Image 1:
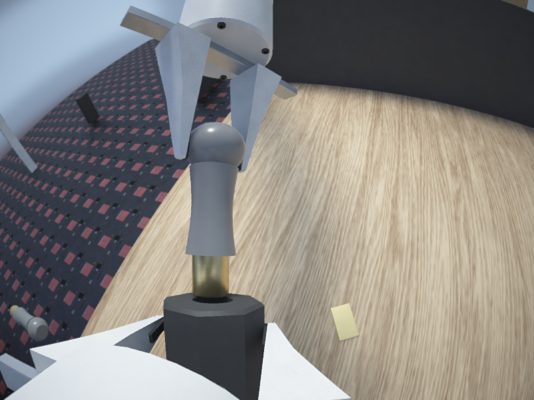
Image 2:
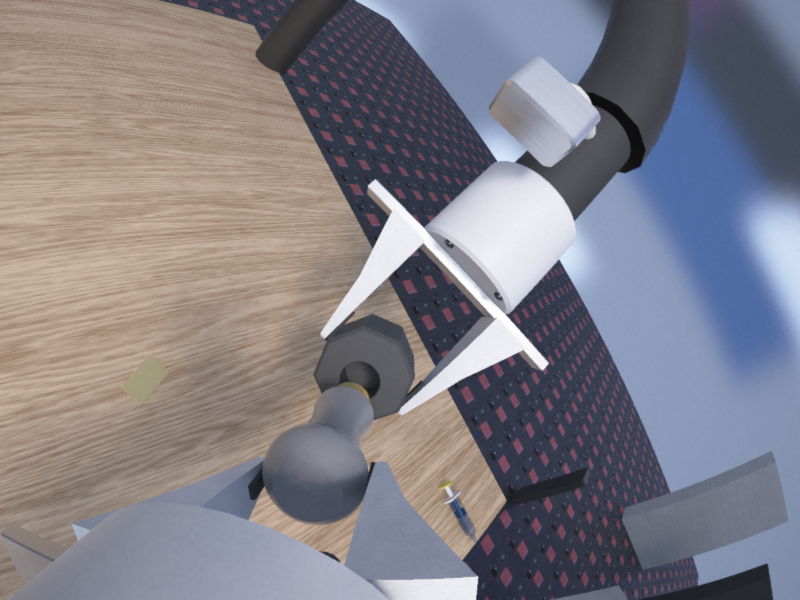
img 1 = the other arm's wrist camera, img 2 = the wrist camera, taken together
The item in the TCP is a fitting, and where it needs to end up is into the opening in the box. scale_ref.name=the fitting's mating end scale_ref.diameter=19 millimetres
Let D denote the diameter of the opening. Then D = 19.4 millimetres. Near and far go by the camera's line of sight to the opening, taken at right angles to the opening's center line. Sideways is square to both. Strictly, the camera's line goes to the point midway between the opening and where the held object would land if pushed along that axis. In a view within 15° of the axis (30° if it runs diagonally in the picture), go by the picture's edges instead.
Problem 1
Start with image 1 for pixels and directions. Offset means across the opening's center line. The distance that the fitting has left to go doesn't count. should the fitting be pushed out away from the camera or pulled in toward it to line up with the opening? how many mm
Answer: pulled in toward the camera, 10.4 mm

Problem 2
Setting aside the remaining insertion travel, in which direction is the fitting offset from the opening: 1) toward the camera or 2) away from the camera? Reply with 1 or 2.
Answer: 2

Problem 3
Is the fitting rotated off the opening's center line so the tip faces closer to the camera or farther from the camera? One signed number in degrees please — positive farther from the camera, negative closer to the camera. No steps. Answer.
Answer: 1.0

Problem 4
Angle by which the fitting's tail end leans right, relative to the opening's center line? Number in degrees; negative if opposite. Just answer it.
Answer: 0.7
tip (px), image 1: [210, 294]
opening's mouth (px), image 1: [212, 299]
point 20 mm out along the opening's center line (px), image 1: [212, 257]
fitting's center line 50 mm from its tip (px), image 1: [212, 196]
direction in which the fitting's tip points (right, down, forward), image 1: [-0.02, 0.99, -0.15]
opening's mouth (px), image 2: [359, 381]
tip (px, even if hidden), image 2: [350, 400]
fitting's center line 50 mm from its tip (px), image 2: [330, 442]
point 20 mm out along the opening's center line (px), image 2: [353, 394]
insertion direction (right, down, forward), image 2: [0.02, -0.09, 1.00]
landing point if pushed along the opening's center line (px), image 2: [350, 400]
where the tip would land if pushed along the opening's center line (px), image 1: [210, 295]

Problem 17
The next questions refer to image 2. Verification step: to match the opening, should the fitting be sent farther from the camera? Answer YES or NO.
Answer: NO

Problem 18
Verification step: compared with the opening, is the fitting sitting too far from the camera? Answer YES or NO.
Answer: YES
